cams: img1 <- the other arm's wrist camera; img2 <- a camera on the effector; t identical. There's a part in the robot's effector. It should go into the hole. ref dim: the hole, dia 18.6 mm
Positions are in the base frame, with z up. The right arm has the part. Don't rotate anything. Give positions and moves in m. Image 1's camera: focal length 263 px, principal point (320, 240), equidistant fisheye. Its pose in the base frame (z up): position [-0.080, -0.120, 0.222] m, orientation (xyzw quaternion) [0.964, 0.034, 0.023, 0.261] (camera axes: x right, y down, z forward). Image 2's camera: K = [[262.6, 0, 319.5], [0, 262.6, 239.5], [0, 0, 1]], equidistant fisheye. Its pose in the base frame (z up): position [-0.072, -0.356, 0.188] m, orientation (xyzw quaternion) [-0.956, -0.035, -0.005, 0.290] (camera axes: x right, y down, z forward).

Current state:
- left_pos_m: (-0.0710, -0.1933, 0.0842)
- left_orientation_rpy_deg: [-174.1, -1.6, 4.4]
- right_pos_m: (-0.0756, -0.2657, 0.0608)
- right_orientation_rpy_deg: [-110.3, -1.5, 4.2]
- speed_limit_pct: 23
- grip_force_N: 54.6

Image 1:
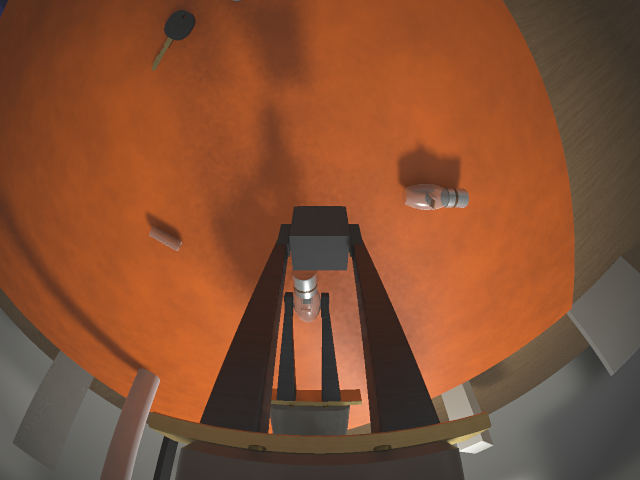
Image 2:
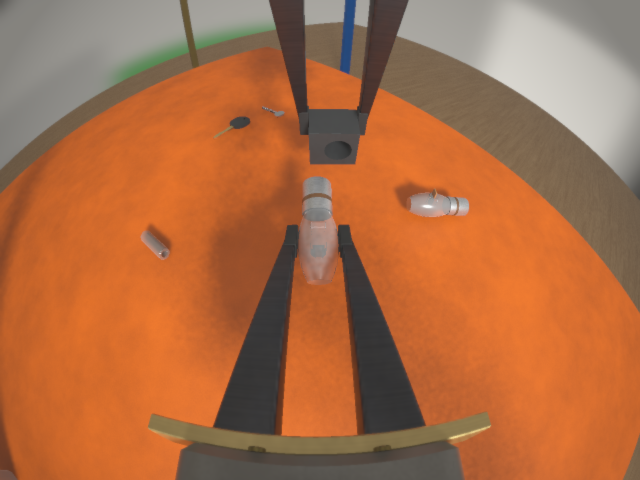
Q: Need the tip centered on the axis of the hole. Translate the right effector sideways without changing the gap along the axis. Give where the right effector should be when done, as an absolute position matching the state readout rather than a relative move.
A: (-0.0612, -0.2657, 0.0679)
